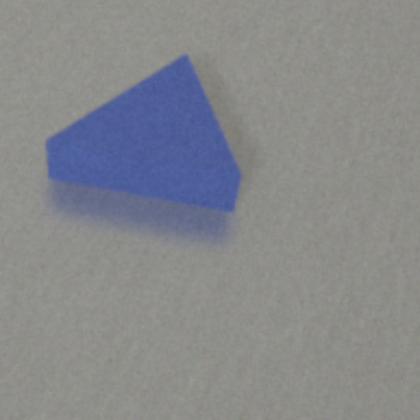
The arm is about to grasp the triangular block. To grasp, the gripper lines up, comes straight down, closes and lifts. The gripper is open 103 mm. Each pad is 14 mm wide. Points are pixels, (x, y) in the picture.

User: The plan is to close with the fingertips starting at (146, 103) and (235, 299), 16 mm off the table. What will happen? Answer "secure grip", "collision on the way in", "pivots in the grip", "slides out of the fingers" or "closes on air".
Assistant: collision on the way in
